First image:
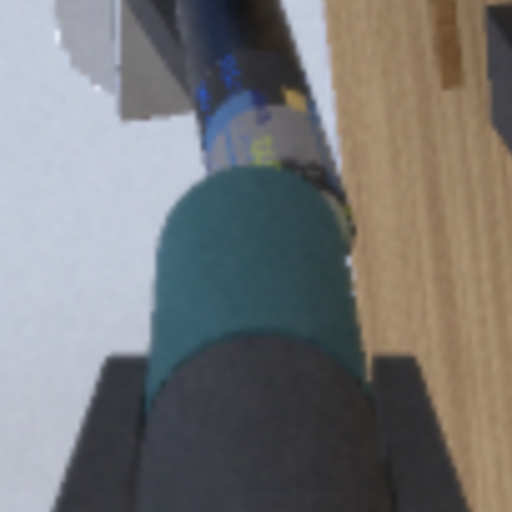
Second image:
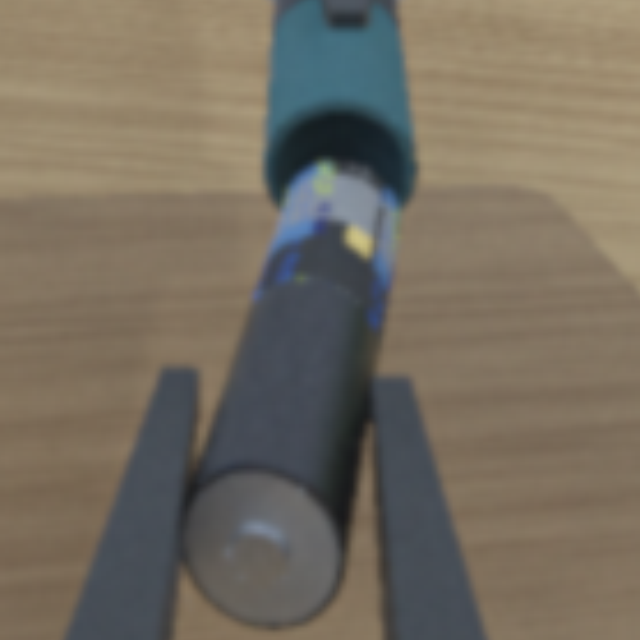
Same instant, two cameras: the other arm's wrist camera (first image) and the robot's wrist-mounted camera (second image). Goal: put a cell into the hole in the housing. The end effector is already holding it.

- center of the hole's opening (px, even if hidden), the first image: (251, 258)
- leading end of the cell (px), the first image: (289, 240)
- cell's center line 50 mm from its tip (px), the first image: (236, 37)
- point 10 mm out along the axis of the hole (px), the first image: (249, 217)
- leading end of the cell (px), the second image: (342, 218)
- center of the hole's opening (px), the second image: (340, 171)
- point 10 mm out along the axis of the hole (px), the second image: (341, 212)
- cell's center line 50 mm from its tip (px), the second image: (285, 447)
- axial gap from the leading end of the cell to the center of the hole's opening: 4.3 mm
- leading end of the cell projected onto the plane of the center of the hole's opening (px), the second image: (341, 200)
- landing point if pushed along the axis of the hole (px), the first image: (290, 258)

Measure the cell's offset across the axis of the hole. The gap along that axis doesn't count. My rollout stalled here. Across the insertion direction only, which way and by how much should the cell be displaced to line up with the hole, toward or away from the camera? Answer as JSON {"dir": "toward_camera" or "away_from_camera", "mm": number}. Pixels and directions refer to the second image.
{"dir": "toward_camera", "mm": 5.1}

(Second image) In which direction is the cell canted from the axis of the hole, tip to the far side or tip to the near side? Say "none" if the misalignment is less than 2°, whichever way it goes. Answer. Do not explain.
far side

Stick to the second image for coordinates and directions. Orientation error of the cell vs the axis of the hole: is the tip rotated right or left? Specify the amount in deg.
right, 9°
